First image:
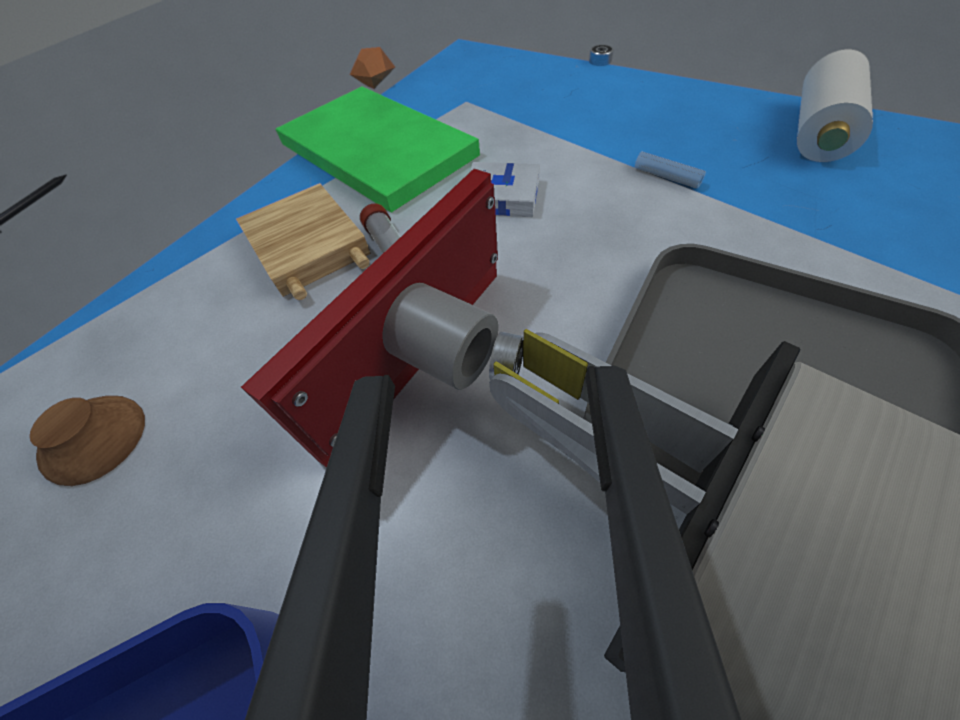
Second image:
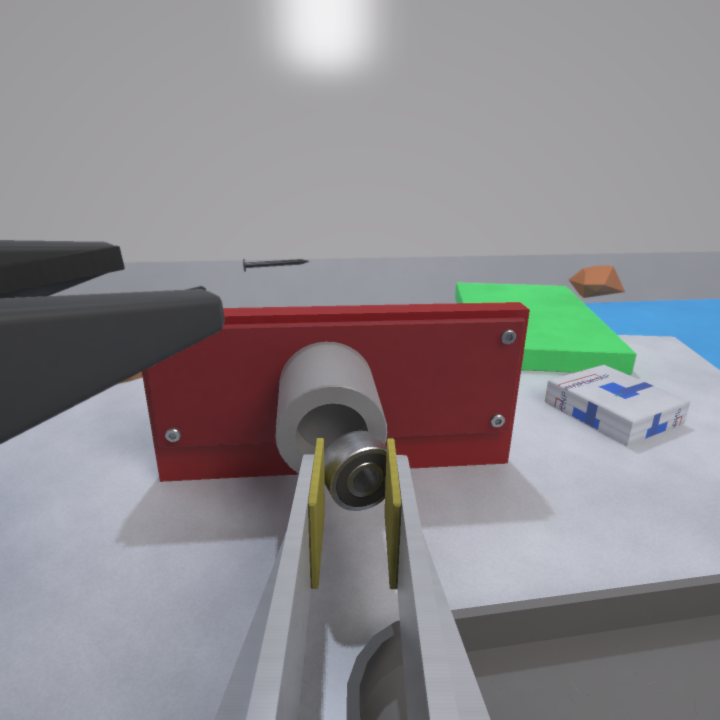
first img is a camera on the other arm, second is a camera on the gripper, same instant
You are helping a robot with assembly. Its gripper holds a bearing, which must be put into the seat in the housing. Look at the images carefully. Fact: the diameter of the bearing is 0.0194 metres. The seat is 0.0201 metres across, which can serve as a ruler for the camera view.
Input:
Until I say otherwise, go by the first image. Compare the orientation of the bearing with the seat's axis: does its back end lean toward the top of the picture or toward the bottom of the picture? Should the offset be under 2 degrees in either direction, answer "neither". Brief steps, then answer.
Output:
Leading end at (496, 356)
10 mm back along its center line: (521, 361)
If it were straight, that would be at (518, 367)
The difference has a component of 6.3 px toward the top of the picture
At about 2.65 px/mm, that's 6.3 / 2.65 = 2.4 mm
Its back end leans asin(2.4 / 10) = 14° that way, so its leading end points toward the bottom of the picture
Final answer: up
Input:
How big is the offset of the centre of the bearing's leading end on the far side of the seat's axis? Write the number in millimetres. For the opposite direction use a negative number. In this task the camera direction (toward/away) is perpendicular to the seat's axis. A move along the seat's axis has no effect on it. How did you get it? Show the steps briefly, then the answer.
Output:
The first image: leading end at (496, 356), seat at (477, 352)
The second image: leading end at (353, 462), seat at (332, 435)
Let g be the gap along the axis, d the offset away from the first image's camera, and s the offset downward in the first image
s ≈ -2.1 mm
In the first image it looks 7.2 mm out along the axis: 0.93 g + 0.37 d = 7.2
In the second image it looks 7.7 mm out along the axis: 0.52 g + 0.78 d + 0.35 s = 7.7
Solving: g = 4.7 mm, d = 7.7 mm
Final answer: 7.7
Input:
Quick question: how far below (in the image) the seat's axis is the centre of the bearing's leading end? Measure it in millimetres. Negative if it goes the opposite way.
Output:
-2.1
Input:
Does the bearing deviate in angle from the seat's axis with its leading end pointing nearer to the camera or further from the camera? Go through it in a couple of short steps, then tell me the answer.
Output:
If it were straight, the bearing would be seen about 71° from end-on
It's seen about 79° from end-on
Its back end leans 79 - 71 = 8° further from the camera, so its leading end points nearer to the camera
Final answer: nearer
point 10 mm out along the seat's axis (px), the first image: (499, 364)
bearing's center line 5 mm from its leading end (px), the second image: (360, 472)
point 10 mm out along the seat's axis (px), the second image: (334, 456)
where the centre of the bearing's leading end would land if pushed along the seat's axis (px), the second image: (351, 452)
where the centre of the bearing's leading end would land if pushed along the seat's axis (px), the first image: (486, 351)
